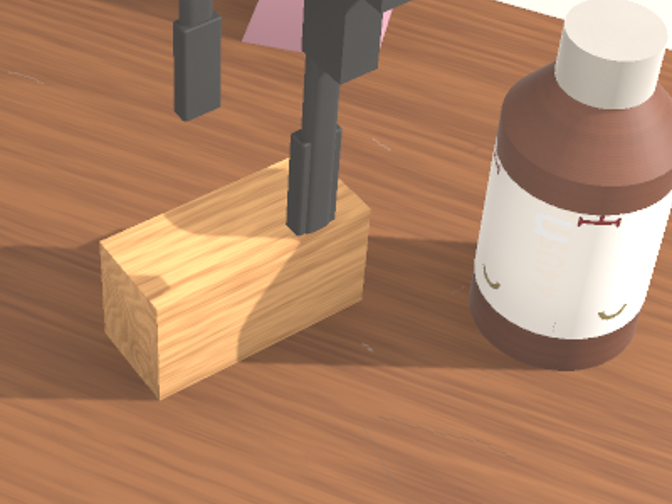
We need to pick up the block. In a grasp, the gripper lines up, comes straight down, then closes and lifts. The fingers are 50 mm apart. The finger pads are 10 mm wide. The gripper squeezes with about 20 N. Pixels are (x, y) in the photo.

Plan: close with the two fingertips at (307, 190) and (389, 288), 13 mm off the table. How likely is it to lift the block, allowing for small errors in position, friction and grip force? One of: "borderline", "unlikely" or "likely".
borderline
